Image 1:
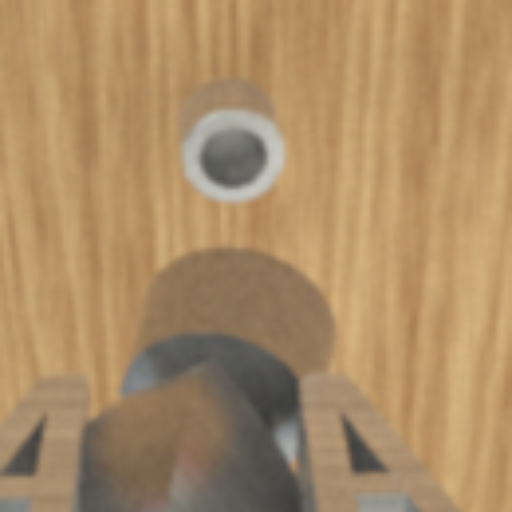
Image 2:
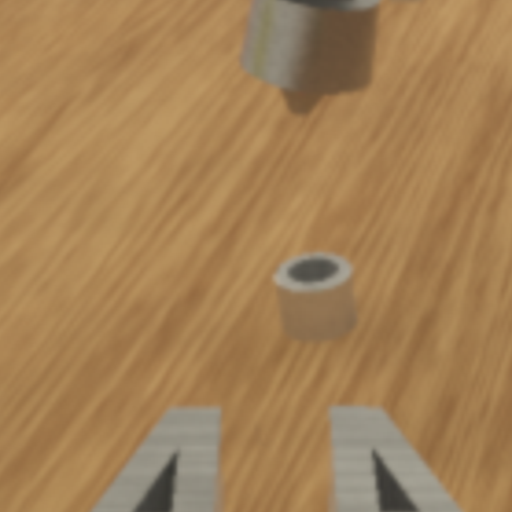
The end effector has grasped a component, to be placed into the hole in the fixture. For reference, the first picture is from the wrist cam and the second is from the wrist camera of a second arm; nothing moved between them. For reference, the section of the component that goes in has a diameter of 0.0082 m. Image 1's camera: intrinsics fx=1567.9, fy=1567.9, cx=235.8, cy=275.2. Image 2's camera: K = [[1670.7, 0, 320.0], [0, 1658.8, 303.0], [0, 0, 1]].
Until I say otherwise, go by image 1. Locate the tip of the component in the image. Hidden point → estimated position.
(249, 289)
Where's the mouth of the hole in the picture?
(233, 158)
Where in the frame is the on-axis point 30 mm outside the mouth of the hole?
(253, 283)
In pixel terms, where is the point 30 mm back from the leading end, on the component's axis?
(195, 478)
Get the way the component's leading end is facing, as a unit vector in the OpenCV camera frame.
[0.17, -0.57, 0.80]
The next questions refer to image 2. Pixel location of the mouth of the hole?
(312, 270)
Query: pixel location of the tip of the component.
(299, 110)
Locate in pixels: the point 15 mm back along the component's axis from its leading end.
(313, 20)
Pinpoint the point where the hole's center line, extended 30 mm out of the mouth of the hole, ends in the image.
(291, 101)
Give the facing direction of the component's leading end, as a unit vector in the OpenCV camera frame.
[-0.15, 0.87, 0.47]
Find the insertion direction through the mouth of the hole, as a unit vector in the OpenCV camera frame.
[0.11, 0.86, 0.49]
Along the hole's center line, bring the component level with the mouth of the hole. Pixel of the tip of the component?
(318, 263)
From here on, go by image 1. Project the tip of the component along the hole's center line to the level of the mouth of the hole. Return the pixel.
(231, 175)
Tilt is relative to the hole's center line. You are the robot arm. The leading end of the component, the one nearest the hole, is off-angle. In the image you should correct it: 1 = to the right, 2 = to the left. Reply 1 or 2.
2
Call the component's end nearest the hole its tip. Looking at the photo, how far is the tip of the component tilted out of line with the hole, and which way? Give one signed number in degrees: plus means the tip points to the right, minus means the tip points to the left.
15°
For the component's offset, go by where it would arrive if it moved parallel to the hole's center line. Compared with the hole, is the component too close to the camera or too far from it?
Too far
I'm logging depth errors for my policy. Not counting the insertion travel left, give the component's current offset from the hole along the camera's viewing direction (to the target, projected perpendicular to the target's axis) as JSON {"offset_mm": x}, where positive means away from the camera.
{"offset_mm": 2.3}
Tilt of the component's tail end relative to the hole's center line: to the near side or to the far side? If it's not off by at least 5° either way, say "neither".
neither
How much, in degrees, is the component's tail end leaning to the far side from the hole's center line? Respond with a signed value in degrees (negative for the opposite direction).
3
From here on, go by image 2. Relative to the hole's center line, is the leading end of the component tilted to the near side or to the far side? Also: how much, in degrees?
0°
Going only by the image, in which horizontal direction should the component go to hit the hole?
Leftward
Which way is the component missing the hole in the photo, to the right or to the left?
It's missing it to the right.
